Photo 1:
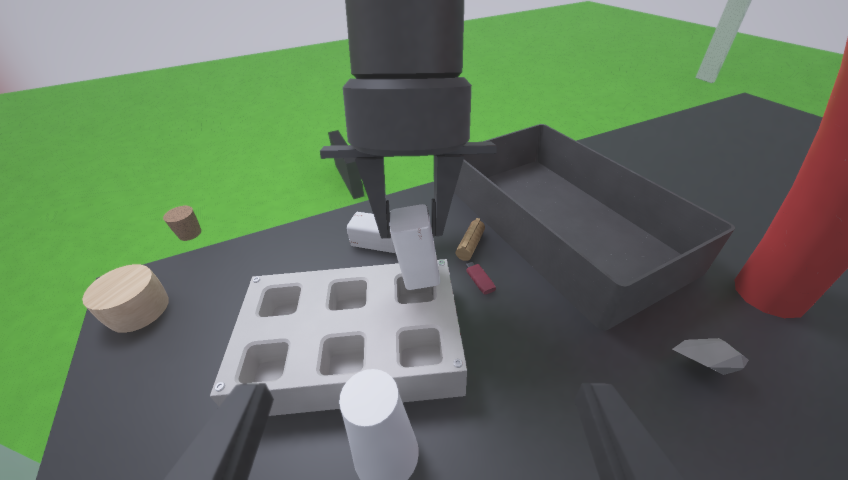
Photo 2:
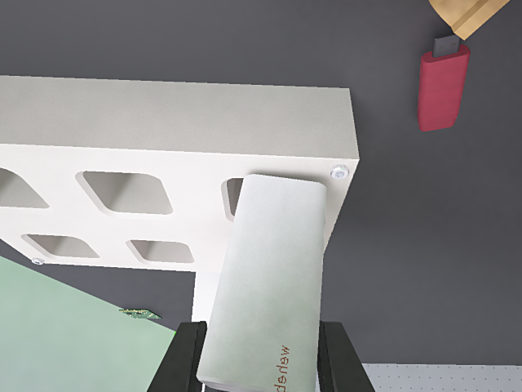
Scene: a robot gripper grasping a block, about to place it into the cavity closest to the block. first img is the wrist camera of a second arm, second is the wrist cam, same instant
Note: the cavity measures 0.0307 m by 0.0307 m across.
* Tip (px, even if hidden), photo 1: (422, 275)
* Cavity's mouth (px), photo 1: (415, 286)
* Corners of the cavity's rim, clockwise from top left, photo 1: (396, 275), (431, 272), (435, 299), (397, 303)
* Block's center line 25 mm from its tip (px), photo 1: (417, 254)
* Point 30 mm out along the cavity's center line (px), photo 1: (412, 261)
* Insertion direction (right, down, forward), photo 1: [0.05, 0.75, 0.66]
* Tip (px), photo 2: (283, 200)
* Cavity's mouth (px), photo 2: (265, 205)
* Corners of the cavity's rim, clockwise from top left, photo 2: (224, 180), (308, 184), (299, 225), (231, 221)
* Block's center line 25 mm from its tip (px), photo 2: (274, 261)
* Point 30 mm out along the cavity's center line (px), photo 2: (261, 275)
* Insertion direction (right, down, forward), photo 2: [0.06, -0.83, 0.56]
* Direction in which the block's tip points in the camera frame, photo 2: [0.16, -0.82, 0.56]
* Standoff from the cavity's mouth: 3.4 mm
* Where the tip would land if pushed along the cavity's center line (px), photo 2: (283, 192)
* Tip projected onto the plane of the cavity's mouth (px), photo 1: (422, 278)
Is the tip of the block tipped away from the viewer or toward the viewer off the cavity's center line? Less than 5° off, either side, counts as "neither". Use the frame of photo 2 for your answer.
neither
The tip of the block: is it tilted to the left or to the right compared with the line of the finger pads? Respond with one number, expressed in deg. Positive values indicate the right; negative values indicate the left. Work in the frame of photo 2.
9
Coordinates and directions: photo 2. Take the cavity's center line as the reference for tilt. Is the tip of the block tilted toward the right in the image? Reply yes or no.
yes
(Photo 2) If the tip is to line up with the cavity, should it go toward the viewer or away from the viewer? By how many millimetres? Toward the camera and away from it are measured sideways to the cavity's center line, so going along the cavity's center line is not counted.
9.1 mm away
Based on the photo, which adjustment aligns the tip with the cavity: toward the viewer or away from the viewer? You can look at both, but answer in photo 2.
Away
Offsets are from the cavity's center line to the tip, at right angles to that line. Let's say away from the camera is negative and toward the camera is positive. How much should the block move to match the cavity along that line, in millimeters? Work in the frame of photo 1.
+9.3 mm
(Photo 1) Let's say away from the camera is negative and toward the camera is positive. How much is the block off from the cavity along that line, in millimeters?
-9.3 mm
